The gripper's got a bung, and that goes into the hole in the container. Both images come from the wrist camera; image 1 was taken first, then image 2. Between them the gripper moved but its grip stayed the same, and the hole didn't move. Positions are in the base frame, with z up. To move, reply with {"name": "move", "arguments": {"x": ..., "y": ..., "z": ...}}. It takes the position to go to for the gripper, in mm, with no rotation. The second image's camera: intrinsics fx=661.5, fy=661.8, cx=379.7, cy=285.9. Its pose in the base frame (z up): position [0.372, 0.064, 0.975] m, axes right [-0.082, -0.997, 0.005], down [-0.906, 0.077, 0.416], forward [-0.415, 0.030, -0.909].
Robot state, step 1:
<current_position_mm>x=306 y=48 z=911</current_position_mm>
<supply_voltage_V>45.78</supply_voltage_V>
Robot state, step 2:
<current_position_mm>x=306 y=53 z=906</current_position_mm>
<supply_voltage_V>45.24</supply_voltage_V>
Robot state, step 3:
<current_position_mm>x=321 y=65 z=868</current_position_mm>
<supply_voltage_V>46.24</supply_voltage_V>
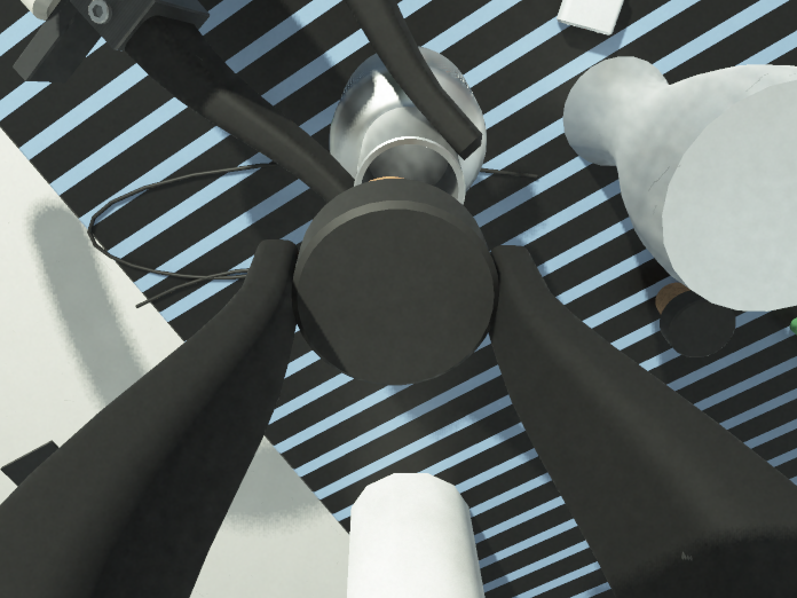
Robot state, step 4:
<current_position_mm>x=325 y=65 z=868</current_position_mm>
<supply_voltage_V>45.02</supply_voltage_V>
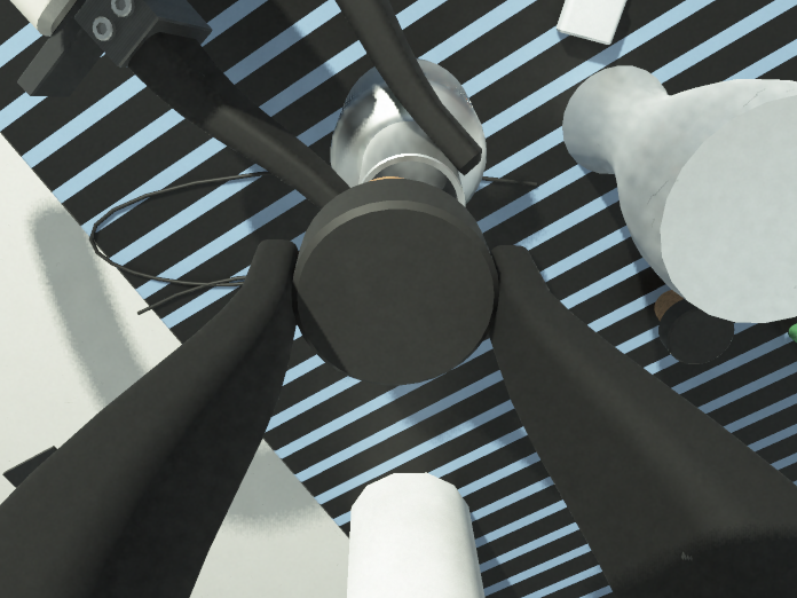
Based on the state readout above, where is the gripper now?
x=325 y=65 z=868

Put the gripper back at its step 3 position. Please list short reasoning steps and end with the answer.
Now at x=325 y=65 z=868
Move by x=-4 y=0 z=0
x: 325 - 4 = 321
y: 65 + 0 = 65
z: 868 + 0 = 868
Answer: {"name": "move", "arguments": {"x": 321, "y": 65, "z": 868}}
